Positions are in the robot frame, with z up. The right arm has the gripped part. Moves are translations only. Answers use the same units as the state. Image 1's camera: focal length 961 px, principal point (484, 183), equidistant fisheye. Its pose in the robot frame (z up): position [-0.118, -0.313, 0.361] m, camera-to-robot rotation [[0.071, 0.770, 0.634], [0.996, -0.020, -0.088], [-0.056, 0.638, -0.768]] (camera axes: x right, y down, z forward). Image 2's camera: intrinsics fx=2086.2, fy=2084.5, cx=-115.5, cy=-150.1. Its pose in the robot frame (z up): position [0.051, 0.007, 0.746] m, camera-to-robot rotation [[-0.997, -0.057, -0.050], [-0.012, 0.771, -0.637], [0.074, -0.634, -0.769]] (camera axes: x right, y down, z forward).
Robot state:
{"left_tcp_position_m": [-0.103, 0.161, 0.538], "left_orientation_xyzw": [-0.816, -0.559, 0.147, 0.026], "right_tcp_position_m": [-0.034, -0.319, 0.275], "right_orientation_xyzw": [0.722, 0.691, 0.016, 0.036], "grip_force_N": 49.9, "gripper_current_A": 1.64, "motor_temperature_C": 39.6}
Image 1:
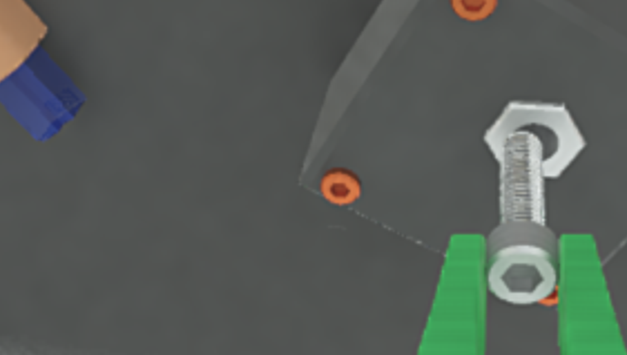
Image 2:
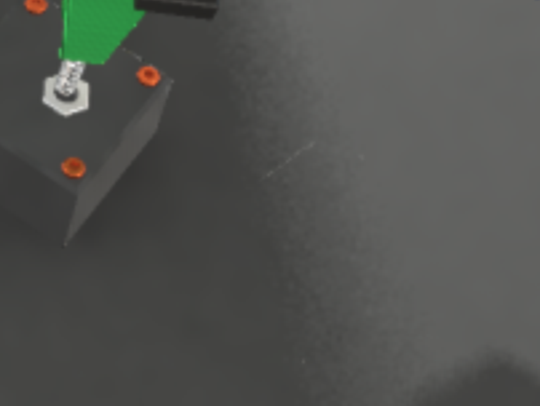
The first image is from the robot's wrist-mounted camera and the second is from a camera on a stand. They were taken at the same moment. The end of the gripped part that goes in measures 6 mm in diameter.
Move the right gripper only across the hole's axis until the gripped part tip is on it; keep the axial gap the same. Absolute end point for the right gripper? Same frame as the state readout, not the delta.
[-0.034, -0.317, 0.275]
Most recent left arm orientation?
[-0.816, -0.559, 0.147, 0.026]
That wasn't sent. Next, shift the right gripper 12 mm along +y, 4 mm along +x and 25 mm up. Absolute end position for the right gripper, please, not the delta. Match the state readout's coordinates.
[-0.030, -0.307, 0.300]
